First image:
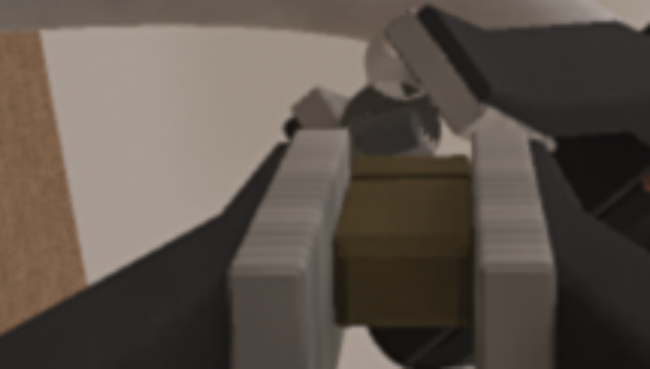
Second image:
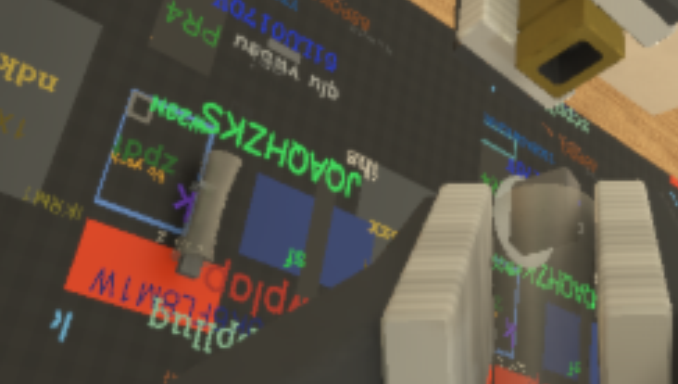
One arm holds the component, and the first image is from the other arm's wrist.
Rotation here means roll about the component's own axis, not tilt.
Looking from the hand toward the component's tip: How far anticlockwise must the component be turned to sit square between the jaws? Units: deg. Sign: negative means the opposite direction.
-23
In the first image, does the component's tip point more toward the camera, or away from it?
Toward
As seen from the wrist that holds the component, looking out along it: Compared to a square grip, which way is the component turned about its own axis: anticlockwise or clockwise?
Anticlockwise
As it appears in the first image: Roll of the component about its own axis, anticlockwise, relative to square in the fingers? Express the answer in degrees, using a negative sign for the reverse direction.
-23
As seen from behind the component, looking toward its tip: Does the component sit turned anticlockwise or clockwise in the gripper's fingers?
Anticlockwise
